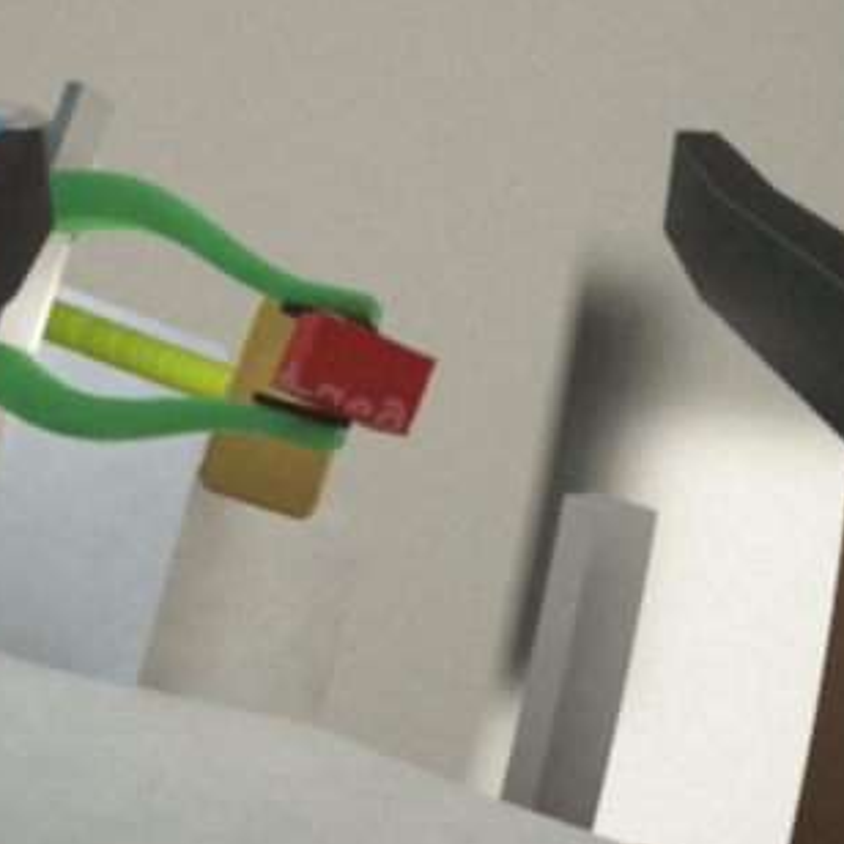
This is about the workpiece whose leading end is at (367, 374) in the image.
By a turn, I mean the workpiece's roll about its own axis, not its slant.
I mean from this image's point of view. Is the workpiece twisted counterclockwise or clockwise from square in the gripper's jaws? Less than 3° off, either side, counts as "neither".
Clockwise
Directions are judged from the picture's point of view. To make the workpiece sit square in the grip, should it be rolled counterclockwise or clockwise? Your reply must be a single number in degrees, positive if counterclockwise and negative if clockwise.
5
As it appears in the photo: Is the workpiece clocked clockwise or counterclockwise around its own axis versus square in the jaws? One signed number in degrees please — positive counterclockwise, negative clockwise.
-5
